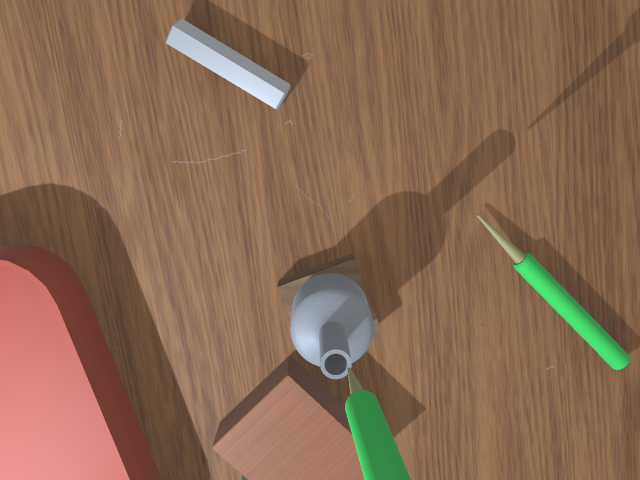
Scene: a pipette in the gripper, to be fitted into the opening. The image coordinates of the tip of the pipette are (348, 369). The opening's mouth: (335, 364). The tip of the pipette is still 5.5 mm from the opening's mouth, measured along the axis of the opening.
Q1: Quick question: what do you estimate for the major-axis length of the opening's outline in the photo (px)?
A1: 23

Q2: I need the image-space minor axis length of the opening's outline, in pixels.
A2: 21

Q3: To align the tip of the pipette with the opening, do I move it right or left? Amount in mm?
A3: 4.4 mm left

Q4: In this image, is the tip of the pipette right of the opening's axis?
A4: Yes

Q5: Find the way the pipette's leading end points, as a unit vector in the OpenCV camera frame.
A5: [-0.07, -0.13, 0.99]

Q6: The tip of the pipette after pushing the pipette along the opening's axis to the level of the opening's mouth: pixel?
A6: (347, 363)

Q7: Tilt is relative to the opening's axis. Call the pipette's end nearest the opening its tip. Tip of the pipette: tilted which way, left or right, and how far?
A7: 4° to the left

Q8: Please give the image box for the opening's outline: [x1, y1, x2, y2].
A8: [324, 353, 347, 375]

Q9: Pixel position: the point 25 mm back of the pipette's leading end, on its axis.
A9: (358, 397)

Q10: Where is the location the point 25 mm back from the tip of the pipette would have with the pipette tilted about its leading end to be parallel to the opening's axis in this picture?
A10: (354, 401)

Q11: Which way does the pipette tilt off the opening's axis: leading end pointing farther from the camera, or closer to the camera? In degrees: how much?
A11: 2° farther

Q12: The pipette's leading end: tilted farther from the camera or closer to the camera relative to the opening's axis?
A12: Farther

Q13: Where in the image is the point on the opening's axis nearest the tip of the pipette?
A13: (336, 370)
